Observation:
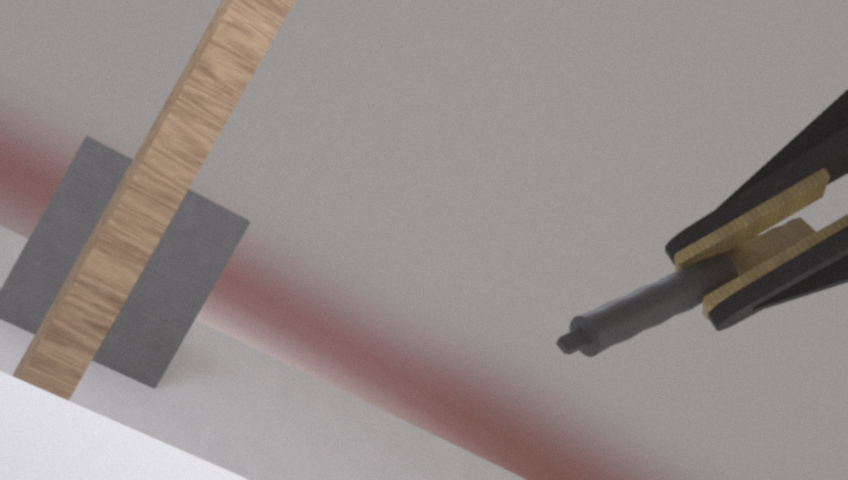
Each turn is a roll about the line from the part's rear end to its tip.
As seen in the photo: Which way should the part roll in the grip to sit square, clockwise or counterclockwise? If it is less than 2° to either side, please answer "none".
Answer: clockwise

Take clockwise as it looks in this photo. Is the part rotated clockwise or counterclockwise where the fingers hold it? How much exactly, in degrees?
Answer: 12° counterclockwise
